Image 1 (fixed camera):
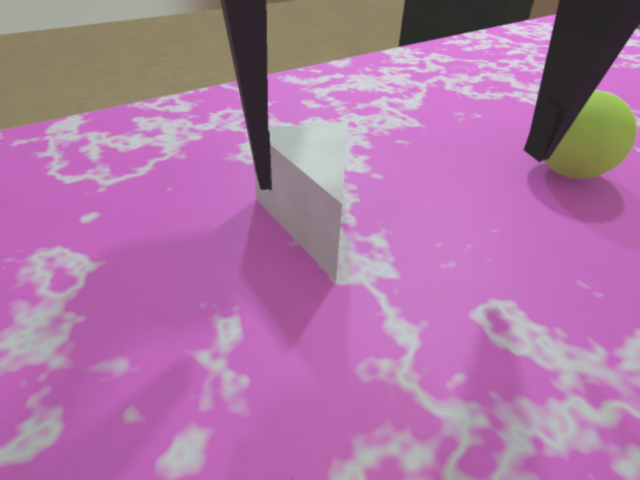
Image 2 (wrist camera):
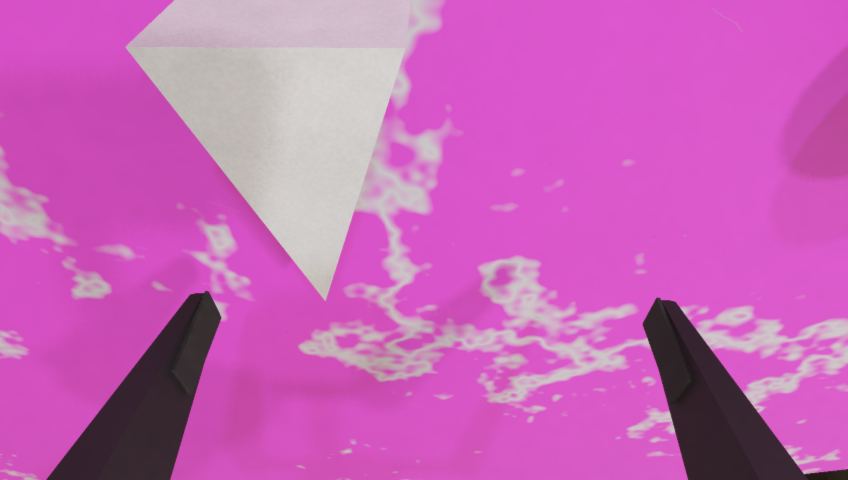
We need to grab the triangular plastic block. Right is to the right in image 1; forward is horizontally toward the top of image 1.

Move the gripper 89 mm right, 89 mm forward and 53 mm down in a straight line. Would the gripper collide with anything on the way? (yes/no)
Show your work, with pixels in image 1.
Path of the gripper's tip: (409, 168) to (515, 177)
Height above the table: 47 mm to -6 mm
After 22 mm, a finger hits the triangular plastic block at (306, 173).
Answer: yes
